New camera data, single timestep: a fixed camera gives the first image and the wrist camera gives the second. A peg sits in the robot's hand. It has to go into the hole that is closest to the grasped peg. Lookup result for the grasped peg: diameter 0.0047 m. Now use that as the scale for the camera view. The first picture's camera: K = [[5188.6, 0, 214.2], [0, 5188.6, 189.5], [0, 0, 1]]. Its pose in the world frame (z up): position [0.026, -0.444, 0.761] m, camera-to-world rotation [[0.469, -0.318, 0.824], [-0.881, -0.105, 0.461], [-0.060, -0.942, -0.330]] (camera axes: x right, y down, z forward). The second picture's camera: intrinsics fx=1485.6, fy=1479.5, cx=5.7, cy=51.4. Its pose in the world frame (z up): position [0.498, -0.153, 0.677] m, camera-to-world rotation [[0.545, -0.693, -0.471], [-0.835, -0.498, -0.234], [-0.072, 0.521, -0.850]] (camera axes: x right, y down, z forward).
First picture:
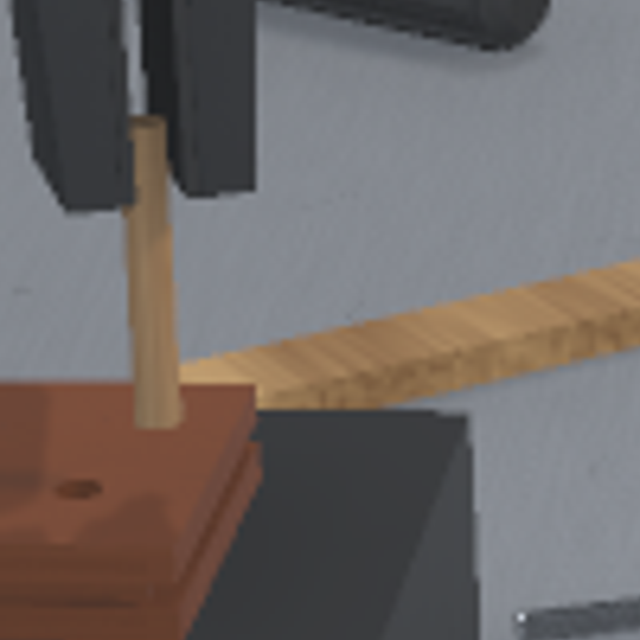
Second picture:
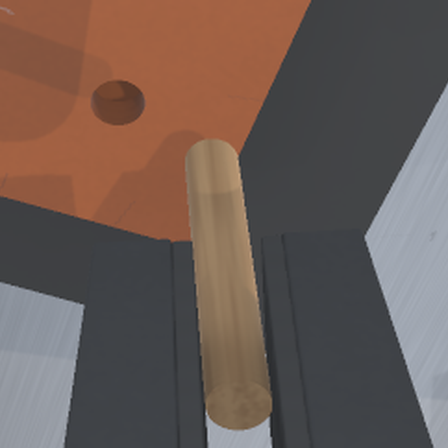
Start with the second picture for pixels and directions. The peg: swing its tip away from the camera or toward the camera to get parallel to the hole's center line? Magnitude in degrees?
2.1 degrees toward

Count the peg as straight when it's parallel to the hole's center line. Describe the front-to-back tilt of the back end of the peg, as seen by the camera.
Leaning toward the camera

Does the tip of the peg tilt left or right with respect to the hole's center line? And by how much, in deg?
1.0 degrees left

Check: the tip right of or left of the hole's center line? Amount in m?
0.0082 m right

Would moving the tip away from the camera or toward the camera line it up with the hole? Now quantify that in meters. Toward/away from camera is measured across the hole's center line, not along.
0.0018 m toward

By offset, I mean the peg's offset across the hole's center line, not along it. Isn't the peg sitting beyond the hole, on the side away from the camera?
Yes

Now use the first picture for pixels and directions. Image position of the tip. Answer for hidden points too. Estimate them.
(158, 421)

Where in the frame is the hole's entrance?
(78, 489)

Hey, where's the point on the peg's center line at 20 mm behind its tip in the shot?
(147, 229)

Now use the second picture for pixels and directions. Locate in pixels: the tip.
(211, 161)

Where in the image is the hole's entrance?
(117, 102)

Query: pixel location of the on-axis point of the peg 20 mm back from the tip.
(227, 305)

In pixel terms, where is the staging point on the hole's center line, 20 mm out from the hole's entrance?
(115, 239)

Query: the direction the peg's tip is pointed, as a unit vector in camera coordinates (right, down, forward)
[0.06, -0.49, 0.87]

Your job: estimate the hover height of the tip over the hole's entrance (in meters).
0.0069

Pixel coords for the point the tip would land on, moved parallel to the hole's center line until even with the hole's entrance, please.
(208, 117)

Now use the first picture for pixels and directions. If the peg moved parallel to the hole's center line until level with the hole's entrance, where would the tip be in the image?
(162, 486)
